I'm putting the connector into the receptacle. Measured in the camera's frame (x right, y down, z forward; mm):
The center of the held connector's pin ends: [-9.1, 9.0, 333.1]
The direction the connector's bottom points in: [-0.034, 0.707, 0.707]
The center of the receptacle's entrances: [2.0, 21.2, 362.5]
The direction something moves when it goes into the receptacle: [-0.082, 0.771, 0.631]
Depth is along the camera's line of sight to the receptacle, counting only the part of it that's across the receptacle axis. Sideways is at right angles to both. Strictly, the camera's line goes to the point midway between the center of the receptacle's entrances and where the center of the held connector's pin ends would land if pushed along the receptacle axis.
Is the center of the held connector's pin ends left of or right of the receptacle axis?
left

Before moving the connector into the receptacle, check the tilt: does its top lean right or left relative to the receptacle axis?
left

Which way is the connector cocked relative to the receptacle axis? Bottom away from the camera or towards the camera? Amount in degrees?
away, 6 degrees

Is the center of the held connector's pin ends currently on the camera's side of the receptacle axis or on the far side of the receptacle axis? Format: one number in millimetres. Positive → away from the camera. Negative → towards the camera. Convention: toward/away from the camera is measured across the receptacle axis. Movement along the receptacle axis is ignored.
-15.8
